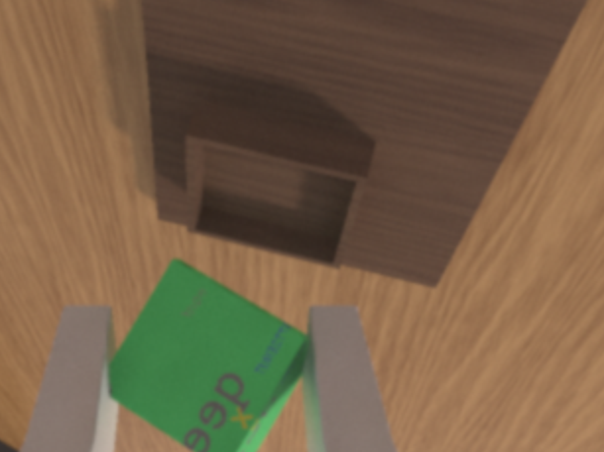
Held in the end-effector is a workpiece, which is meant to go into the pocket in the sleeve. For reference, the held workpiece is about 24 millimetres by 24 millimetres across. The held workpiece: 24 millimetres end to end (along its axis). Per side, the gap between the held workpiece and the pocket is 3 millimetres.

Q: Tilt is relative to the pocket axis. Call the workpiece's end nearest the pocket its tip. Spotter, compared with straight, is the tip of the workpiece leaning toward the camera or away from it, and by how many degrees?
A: Toward the camera, 26°

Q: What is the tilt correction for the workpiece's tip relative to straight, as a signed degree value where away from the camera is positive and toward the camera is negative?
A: +26°

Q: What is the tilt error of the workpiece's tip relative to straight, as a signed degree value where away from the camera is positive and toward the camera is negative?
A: -26°

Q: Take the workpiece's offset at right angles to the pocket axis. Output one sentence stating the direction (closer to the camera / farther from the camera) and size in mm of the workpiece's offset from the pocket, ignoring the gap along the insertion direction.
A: The workpiece is 14.0 mm closer to the camera.

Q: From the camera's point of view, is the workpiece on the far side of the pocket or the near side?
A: The near side

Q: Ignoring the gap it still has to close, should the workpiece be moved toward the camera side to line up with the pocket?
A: No

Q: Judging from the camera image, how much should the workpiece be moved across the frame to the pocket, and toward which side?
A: 2.0 mm toward the left

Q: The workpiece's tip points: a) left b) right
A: b
